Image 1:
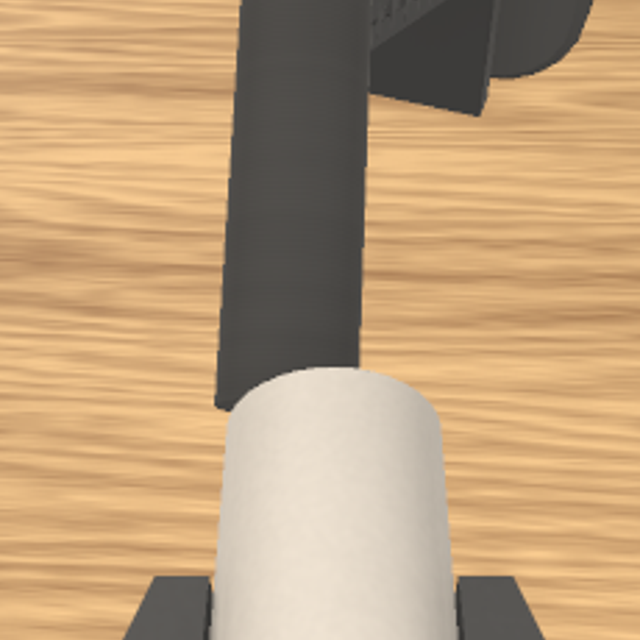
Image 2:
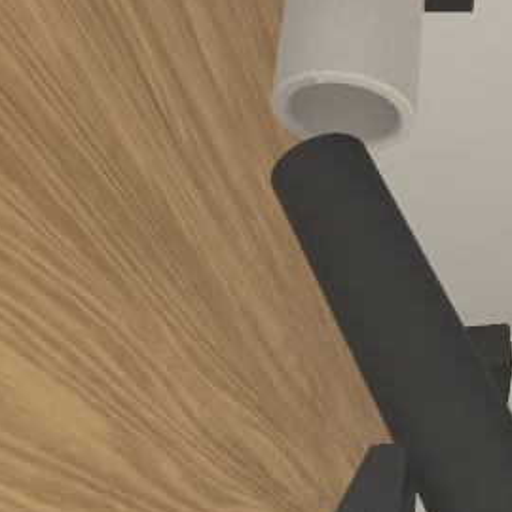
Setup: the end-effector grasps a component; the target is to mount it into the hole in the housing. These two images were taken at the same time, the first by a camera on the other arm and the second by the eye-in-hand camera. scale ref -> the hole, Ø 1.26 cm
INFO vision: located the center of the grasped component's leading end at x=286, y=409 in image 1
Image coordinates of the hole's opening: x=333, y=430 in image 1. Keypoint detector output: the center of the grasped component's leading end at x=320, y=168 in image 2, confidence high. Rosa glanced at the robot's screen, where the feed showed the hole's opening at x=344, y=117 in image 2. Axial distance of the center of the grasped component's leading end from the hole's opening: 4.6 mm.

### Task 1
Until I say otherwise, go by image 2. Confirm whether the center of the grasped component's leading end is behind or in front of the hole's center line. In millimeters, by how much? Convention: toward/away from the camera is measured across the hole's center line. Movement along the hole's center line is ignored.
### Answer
behind, 4.9 mm
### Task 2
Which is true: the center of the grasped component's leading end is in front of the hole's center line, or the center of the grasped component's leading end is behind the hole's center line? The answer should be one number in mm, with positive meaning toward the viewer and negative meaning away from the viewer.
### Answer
-4.9
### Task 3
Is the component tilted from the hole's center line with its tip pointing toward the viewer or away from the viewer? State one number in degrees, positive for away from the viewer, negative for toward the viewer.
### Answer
12
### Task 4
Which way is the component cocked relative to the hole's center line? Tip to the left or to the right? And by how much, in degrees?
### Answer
left, 27°
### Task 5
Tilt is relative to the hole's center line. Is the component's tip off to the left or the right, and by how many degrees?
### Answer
The left, 27°
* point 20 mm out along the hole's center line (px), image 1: x=333, y=250
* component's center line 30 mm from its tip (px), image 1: x=302, y=79
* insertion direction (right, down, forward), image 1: [0.00, 0.75, -0.67]
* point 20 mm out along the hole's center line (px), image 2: x=328, y=273
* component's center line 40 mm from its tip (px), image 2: x=470, y=461
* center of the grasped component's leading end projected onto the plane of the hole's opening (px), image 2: x=323, y=135
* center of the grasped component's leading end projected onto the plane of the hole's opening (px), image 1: x=284, y=455
